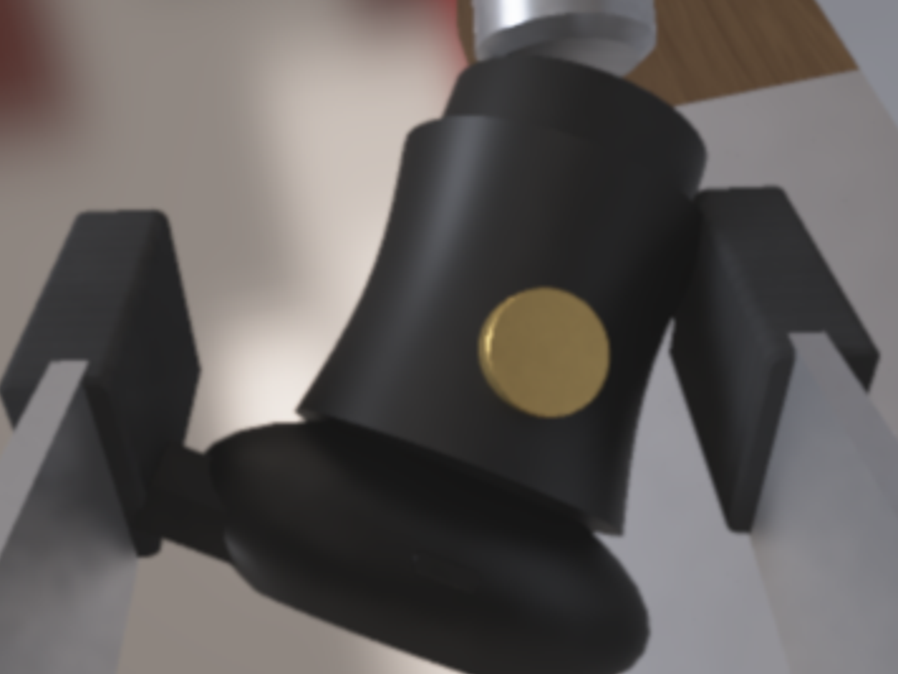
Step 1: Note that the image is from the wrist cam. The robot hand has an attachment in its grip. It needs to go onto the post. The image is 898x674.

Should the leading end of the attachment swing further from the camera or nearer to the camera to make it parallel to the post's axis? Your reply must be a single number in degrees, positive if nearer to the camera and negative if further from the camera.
10

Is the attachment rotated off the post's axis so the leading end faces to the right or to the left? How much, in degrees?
right, 21 degrees

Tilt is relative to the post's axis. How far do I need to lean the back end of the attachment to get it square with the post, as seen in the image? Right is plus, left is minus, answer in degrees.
21°

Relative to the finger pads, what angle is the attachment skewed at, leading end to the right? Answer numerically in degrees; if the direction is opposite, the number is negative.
23

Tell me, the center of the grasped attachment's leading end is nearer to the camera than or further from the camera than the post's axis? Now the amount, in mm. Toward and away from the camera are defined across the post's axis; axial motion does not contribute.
further, 4.3 mm

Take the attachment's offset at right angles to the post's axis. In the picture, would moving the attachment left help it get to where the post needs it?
Yes

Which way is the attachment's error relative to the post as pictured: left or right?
Right

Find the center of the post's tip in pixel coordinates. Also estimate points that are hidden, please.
[566, 65]

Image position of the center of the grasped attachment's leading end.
[577, 127]

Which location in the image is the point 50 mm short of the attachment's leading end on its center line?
[430, 544]

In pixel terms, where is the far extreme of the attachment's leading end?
[573, 178]

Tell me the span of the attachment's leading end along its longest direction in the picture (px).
264 px

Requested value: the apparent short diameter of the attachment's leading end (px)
113 px

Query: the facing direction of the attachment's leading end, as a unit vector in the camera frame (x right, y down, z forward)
[0.35, -0.89, 0.28]

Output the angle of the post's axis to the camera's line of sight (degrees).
70 degrees

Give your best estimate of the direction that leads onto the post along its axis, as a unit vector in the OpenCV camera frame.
[-0.04, -0.98, 0.19]

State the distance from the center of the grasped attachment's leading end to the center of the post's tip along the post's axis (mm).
6.1 mm

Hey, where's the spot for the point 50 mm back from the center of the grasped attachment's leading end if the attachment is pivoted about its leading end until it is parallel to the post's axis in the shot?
[607, 571]

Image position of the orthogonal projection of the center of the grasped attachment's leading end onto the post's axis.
[569, 116]

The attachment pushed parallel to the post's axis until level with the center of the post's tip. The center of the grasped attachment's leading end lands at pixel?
[573, 78]
